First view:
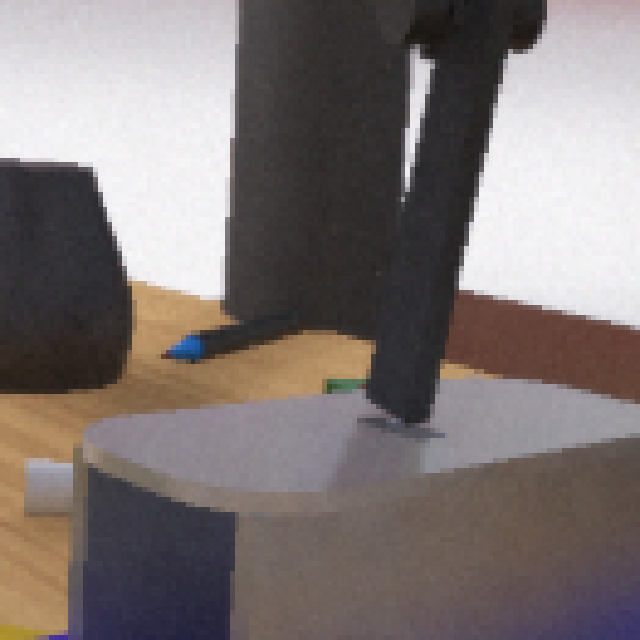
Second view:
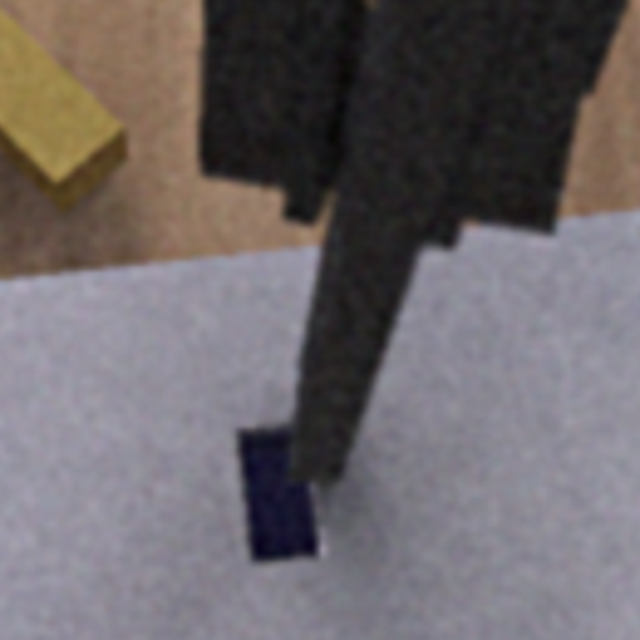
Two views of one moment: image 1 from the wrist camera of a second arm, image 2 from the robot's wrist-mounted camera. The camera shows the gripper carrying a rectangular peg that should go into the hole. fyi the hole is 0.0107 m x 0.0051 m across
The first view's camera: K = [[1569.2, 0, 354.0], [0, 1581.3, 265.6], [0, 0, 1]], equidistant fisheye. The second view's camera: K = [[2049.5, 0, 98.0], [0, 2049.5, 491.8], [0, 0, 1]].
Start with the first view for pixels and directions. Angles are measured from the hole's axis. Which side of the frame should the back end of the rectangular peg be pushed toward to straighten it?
Left

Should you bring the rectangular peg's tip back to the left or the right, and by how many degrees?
The right, 7°

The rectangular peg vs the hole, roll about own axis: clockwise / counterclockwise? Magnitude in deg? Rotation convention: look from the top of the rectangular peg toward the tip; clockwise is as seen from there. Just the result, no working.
Clockwise, 11 degrees

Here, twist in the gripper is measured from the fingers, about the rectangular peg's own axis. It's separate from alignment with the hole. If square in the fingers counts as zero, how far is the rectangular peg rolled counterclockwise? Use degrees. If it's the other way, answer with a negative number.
8

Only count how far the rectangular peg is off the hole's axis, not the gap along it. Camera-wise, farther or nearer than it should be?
Farther

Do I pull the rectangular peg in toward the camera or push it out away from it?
Pull it in toward the camera, 5.8 mm.

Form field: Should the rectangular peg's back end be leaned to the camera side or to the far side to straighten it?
The back end should be leaned 4° to the far side.
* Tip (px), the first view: [395, 412]
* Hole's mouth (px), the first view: [402, 428]
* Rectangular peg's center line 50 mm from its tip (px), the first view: [478, 14]
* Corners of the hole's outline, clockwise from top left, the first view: [357, 421], [386, 417], [449, 435], [419, 440]
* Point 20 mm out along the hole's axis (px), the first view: [416, 264]
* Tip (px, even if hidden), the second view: [318, 423]
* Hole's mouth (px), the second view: [278, 491]
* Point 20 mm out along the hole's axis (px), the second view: [277, 386]
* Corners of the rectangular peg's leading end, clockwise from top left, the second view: [304, 368], [341, 371], [332, 479], [295, 476]
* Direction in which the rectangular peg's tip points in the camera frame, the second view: [0.04, 0.21, 0.98]
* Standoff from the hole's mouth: 0.8 mm
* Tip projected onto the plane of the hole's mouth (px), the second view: [318, 427]
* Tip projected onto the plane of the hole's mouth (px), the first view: [395, 417]
